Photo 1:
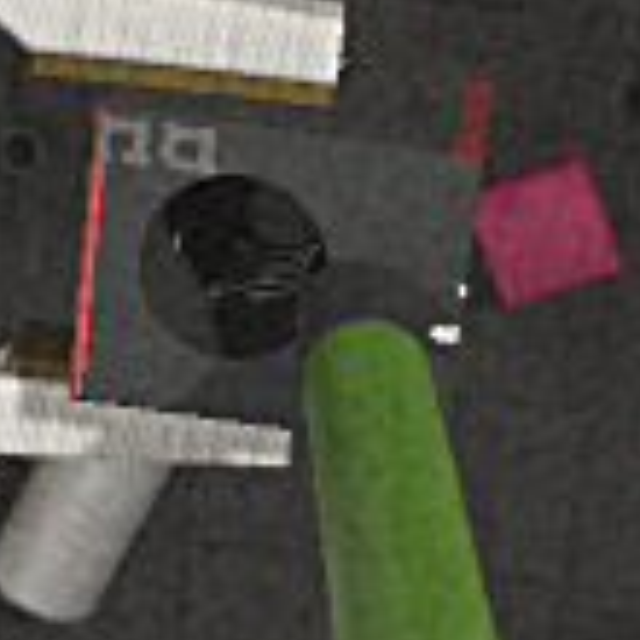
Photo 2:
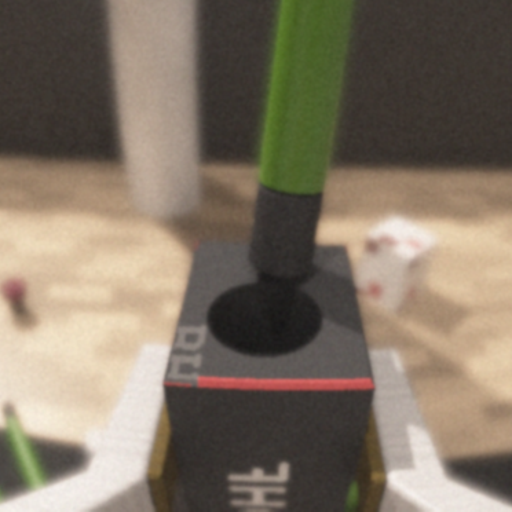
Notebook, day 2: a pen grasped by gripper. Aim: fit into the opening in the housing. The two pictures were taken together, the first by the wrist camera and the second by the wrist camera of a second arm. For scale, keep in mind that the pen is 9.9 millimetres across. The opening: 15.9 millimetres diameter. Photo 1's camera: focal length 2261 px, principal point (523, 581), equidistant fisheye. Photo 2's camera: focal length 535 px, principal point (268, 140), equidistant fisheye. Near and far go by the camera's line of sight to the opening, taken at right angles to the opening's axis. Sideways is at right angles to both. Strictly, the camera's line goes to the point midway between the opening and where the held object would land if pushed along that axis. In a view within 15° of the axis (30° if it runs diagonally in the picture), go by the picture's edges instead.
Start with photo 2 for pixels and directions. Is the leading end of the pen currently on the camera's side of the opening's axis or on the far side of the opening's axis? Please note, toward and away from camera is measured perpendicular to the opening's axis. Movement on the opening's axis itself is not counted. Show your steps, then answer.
Photo 2: leading end at (279, 267), opening at (264, 316)
Photo 1: leading end at (353, 311), opening at (233, 268)
Let g be the gap along the axis, d the offset away from photo 2's camera, and s the offset to the right in photo 2
s ≈ 1.9 mm
In photo 2 it looks 7.6 mm out along the axis: 0.75 g + 0.66 d - 0.01 s = 7.6
In photo 1 it looks 10.4 mm across the axis (right is positive): 0.94 d + 0.35 s = 10.4
Solving: g = 1.0 mm, d = 10.4 mm
Final answer: Far side

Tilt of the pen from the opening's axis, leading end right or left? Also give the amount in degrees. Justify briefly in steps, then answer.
Leading end at (279, 267)
30 mm back along its center line: (308, 69)
If it were straight, that would be at (284, 73)
The difference has a component of 25.4 px right
At about 7.52 px/mm, that's 25.4 / 7.52 = 3.4 mm
Its tail end leans asin(3.4 / 30) = 7° that way, so its leading end points left
Final answer: Left, 7°

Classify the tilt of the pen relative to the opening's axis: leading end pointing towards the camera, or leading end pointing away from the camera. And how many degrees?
Towards, 10°
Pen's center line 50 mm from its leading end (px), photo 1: (411, 622)
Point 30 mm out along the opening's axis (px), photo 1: (178, 373)
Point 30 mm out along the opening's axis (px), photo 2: (267, 106)
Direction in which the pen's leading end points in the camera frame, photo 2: [-0.13, 0.97, 0.22]
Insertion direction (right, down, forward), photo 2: [-0.01, 0.92, 0.38]
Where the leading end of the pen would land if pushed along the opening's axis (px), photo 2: (279, 272)
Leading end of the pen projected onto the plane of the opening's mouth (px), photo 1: (354, 308)
